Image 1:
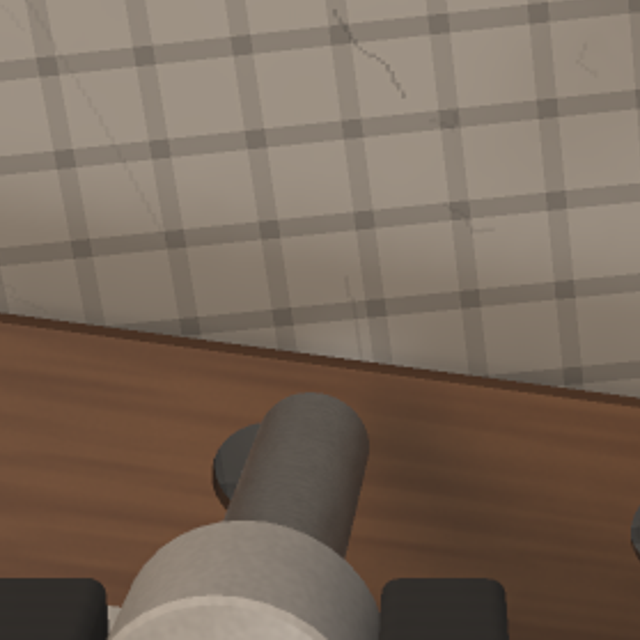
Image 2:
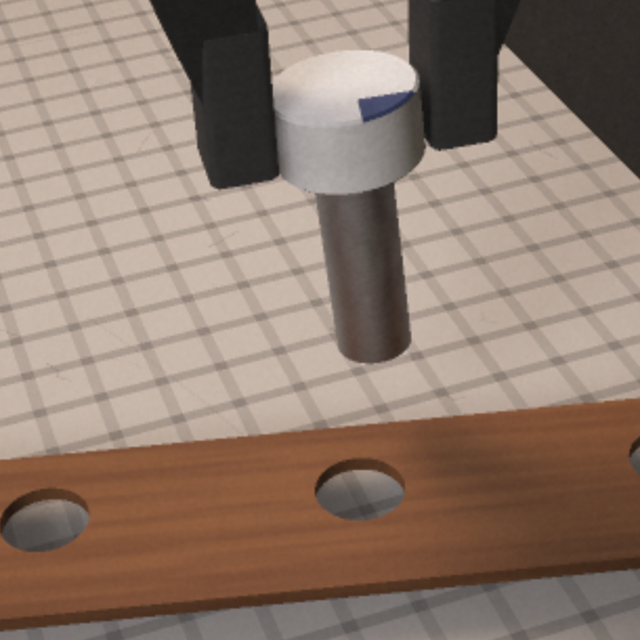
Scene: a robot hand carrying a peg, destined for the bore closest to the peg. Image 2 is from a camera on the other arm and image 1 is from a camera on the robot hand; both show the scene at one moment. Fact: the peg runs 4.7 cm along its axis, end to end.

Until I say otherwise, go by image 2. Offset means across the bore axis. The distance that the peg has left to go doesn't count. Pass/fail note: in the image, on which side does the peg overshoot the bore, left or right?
Right
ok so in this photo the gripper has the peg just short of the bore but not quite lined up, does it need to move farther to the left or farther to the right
farther to the left
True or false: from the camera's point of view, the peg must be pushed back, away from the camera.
False
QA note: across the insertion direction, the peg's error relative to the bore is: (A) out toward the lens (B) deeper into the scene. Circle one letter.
B
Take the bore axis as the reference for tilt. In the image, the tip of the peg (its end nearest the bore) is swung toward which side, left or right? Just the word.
right
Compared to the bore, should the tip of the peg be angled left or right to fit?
Left.
